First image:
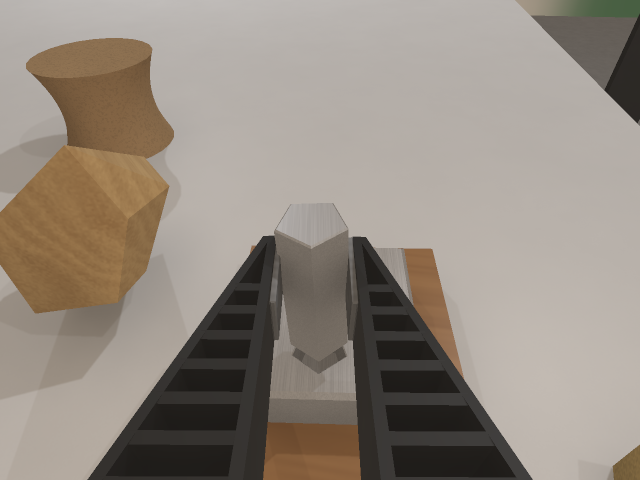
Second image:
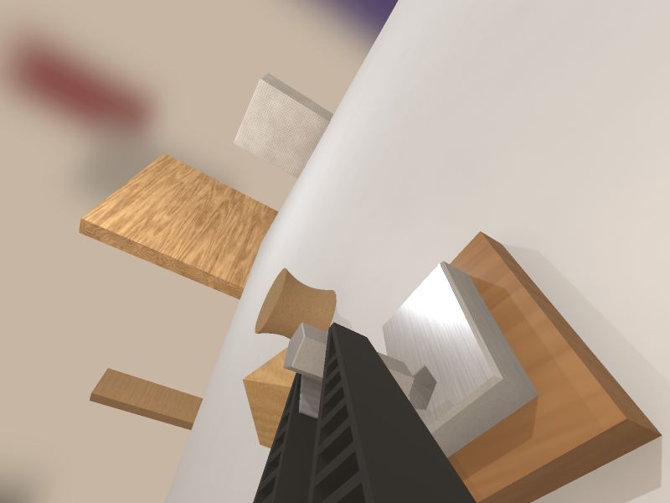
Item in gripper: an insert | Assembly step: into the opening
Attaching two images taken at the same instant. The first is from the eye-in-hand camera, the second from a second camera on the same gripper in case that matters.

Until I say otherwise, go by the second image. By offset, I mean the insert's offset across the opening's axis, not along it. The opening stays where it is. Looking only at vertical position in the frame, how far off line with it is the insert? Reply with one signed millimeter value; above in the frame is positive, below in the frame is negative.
-2.0 mm

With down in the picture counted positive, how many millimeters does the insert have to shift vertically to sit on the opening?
-2.0 mm

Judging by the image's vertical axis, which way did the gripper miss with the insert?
Down

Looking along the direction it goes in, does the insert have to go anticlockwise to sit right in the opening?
No

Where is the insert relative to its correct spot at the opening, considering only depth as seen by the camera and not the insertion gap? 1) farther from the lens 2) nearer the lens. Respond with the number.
2

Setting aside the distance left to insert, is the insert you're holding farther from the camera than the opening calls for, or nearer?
Nearer

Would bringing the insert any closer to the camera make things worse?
Yes
